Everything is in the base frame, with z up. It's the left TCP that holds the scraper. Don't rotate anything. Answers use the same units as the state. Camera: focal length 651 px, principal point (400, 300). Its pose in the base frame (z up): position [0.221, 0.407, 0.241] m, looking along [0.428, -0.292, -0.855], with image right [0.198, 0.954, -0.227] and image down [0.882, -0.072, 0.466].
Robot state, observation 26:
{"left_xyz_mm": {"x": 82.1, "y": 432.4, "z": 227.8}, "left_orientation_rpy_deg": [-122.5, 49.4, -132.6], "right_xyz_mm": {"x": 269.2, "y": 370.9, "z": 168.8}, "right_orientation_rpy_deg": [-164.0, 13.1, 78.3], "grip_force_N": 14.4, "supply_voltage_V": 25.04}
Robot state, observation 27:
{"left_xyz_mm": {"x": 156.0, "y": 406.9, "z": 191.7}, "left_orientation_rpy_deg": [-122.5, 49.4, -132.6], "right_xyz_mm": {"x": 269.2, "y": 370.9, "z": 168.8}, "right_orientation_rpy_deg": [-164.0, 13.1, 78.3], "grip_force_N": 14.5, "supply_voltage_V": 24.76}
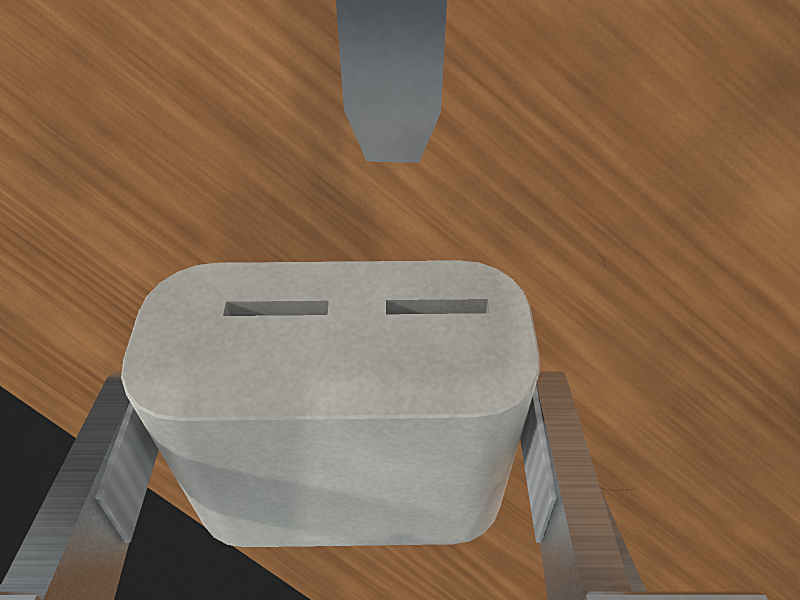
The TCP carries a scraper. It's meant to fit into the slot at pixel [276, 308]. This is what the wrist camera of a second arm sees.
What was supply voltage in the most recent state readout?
24.76 V
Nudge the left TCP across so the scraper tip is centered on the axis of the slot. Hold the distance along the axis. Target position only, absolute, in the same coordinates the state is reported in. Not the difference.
{"x": 159.7, "y": 394.8, "z": 210.5}
